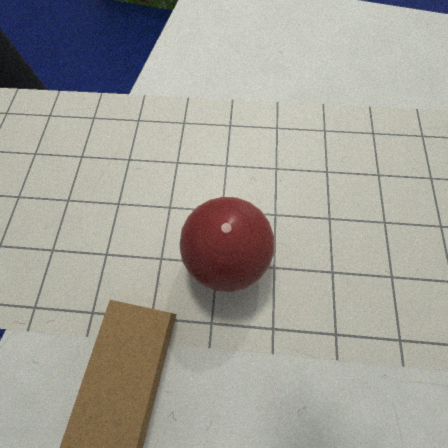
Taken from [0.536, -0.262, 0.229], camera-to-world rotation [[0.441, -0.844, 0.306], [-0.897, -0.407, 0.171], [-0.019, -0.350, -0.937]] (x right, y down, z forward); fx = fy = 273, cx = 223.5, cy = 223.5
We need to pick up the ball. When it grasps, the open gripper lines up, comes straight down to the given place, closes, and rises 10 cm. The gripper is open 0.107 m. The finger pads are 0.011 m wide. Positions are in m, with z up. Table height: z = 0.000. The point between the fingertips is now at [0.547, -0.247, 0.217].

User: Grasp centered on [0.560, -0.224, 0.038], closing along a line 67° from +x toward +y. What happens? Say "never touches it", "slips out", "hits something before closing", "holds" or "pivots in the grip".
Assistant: slips out
